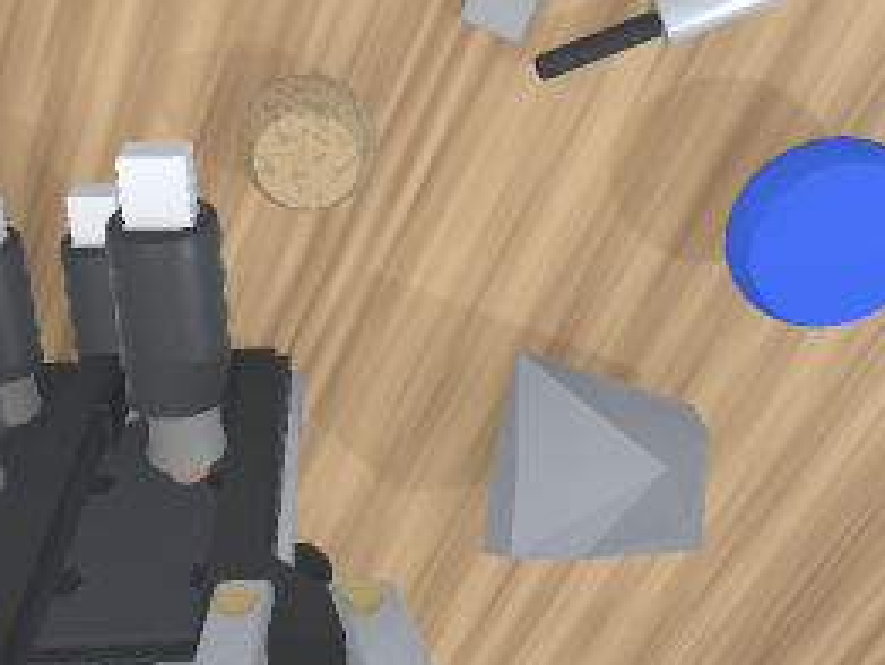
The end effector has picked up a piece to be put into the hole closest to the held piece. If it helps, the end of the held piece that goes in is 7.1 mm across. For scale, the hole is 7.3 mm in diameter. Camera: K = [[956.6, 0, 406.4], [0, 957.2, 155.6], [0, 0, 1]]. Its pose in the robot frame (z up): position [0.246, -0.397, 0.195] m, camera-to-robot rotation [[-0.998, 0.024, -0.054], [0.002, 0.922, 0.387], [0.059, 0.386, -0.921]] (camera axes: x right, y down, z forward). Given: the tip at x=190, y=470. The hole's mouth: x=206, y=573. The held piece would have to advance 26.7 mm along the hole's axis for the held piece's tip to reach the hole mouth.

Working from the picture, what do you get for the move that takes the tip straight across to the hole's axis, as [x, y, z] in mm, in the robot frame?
[-0.5, 0.0, -1.7]
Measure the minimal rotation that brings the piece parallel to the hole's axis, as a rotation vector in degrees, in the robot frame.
[0, 0, 0]
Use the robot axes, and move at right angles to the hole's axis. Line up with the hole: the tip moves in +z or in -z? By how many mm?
-z, 1.7 mm
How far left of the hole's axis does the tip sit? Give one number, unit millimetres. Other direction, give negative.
0.8
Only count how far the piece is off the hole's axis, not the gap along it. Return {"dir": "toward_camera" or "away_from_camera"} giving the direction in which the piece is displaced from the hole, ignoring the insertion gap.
{"dir": "toward_camera"}
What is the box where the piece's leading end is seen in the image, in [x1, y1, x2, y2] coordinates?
[170, 457, 209, 483]
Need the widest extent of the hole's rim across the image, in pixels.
39 px
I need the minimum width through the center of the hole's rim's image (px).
28 px
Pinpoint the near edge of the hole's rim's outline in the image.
x=208, y=588
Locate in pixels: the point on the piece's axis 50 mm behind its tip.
x=162, y=223
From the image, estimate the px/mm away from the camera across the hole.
4.0
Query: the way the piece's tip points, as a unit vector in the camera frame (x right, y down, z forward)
[0.00, 0.92, 0.39]
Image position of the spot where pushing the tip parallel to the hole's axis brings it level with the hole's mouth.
x=202, y=580
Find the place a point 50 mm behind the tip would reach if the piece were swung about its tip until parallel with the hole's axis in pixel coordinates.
x=162, y=222
